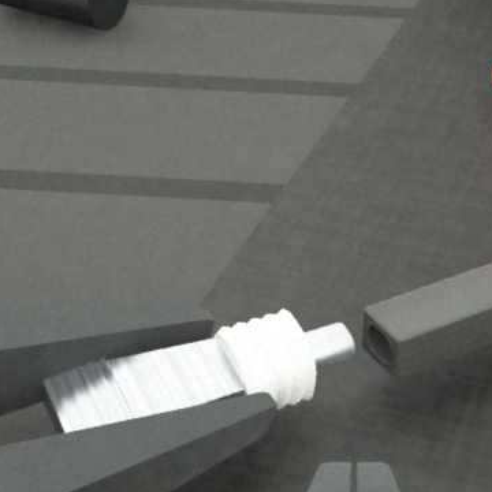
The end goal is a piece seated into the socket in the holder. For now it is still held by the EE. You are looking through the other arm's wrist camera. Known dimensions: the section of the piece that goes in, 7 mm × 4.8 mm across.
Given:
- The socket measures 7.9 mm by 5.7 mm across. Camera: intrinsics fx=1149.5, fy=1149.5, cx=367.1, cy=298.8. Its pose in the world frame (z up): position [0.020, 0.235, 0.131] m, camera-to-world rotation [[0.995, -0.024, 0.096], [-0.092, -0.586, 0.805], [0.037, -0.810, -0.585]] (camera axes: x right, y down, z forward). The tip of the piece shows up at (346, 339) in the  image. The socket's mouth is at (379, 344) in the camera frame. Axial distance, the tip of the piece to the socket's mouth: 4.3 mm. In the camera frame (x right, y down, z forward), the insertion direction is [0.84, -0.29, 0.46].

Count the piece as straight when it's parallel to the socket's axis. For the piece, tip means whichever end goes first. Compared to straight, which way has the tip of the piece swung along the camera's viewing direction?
Toward the camera
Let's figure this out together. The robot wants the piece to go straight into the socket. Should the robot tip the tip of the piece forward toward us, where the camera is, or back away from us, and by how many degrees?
Back away from us, 2 degrees.
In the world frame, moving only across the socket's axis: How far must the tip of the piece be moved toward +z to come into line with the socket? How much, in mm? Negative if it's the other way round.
-0.1
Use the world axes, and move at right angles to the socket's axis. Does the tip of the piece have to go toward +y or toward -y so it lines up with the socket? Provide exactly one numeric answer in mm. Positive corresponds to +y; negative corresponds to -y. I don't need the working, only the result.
-3.7
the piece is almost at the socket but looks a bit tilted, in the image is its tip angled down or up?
its tip is angled down.
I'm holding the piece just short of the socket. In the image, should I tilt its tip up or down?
Up
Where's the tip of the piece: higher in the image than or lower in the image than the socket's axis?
higher
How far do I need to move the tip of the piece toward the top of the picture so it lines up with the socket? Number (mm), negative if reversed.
-2.9
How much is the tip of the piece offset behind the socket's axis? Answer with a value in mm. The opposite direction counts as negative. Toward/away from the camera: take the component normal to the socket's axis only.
3.0
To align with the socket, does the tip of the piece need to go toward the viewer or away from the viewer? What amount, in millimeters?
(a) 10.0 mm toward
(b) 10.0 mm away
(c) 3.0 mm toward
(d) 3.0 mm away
c
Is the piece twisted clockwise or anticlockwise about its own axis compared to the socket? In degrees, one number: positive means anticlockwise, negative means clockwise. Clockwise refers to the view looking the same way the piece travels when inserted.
-12
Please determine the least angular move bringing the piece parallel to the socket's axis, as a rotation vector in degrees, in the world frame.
[0, 0, 3]
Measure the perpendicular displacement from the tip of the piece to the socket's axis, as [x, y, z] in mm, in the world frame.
[1.9, -3.7, -0.1]
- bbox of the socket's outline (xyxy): [367, 326, 391, 362]
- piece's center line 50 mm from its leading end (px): (73, 424)
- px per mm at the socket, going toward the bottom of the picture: 5.6
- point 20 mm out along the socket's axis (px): (281, 380)
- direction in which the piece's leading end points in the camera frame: [0.87, -0.26, 0.42]
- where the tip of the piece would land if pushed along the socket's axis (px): (366, 331)
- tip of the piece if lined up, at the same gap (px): (358, 352)
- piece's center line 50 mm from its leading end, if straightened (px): (79, 436)
